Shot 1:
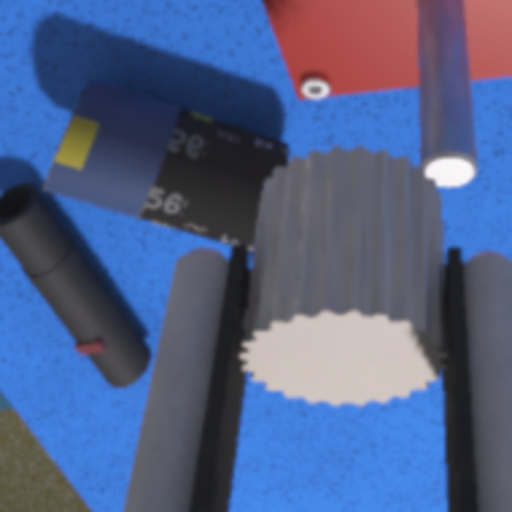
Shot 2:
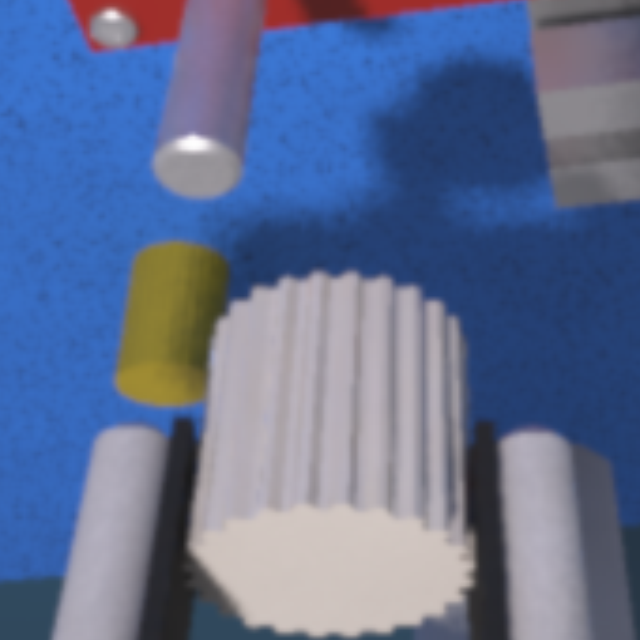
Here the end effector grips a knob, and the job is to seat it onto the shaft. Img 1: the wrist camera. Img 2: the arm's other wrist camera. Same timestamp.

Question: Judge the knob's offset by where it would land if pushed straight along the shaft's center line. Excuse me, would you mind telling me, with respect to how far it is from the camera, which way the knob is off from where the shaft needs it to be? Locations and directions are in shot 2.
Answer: Too far from the camera
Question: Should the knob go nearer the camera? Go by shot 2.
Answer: Yes
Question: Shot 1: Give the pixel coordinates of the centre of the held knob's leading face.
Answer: [351, 199]
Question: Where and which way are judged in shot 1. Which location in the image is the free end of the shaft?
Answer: [449, 172]
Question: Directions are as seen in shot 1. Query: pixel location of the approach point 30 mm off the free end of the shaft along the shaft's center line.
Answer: [461, 394]
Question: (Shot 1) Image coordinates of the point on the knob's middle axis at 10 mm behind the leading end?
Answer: [348, 275]
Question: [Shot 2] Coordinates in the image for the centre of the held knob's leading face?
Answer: [340, 348]
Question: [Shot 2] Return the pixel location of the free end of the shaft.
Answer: [196, 174]
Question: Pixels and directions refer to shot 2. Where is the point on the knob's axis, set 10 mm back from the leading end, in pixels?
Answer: [334, 454]
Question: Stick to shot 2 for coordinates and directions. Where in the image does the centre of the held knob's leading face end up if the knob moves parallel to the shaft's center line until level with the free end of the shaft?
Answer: [344, 246]
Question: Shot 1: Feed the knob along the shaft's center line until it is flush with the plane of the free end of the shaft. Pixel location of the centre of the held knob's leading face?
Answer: [355, 127]
